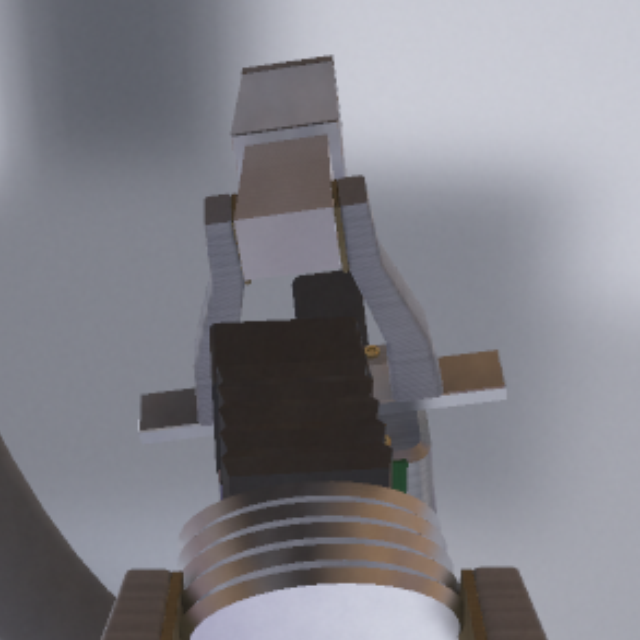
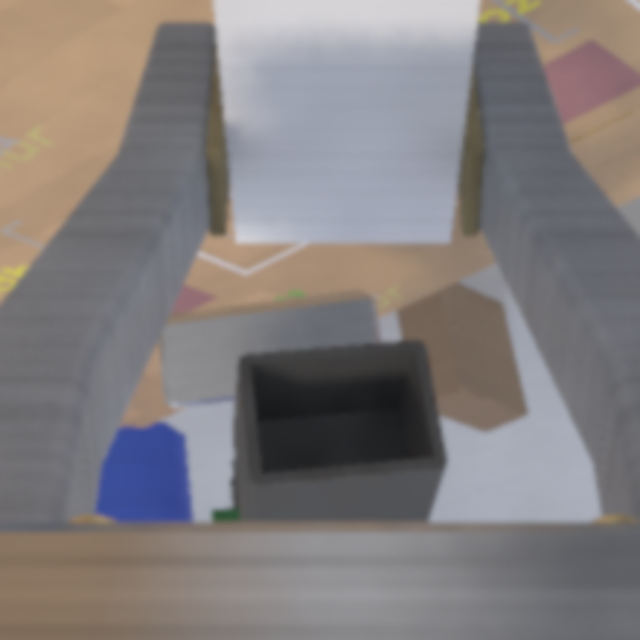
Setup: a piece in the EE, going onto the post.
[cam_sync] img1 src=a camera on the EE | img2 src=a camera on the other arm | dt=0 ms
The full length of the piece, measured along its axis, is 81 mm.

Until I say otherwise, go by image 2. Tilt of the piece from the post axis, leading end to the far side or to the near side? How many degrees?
Far side, 3°
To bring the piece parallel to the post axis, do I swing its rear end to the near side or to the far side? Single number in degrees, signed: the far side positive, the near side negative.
3
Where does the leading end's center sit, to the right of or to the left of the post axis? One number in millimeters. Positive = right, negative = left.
0.2
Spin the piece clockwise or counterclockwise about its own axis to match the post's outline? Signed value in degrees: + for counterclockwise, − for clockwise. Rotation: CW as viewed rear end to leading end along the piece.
7
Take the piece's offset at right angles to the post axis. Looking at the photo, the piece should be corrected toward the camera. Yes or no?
No
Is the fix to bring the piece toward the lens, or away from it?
Away from the lens, 1.1 mm.
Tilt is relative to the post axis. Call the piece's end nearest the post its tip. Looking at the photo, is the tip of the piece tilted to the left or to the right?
To the right.
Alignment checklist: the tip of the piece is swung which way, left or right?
right
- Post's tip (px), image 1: (287, 244)
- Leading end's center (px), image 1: (284, 365)
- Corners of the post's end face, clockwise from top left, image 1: (233, 220), (332, 207), (340, 267), (244, 280)
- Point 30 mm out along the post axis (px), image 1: (286, 292)
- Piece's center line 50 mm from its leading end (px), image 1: (306, 511)
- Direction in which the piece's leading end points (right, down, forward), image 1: [-0.08, -0.53, 0.85]
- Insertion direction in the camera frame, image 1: [0.01, -0.49, 0.87]
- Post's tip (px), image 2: (342, 181)
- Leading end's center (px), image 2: (341, 409)
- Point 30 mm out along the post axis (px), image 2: (341, 297)
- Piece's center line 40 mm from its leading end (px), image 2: (320, 517)
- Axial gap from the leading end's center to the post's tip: 64.5 mm
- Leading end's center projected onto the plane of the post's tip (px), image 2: (344, 189)
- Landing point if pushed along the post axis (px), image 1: (287, 248)
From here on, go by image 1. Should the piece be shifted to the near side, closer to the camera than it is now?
Yes
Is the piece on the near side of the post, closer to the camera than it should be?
No
